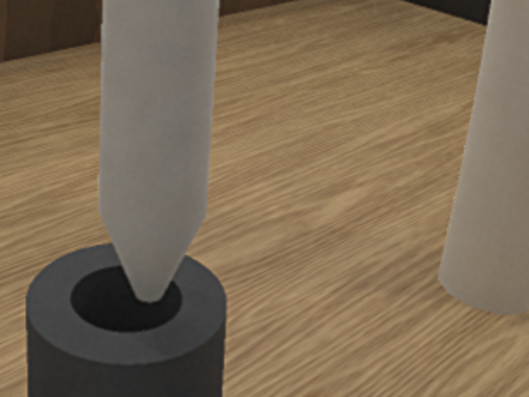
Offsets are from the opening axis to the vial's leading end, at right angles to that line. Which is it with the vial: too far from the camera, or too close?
Too close to the camera, 2 mm.
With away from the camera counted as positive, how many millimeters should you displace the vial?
2 mm
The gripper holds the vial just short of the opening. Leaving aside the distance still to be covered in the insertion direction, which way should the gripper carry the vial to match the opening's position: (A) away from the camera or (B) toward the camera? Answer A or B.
A
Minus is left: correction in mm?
-3 mm
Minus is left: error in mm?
3 mm
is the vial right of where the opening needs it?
yes
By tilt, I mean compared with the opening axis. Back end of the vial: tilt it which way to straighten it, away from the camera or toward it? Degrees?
Toward the camera, 2°
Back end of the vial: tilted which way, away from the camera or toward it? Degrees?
Away from the camera, 2°
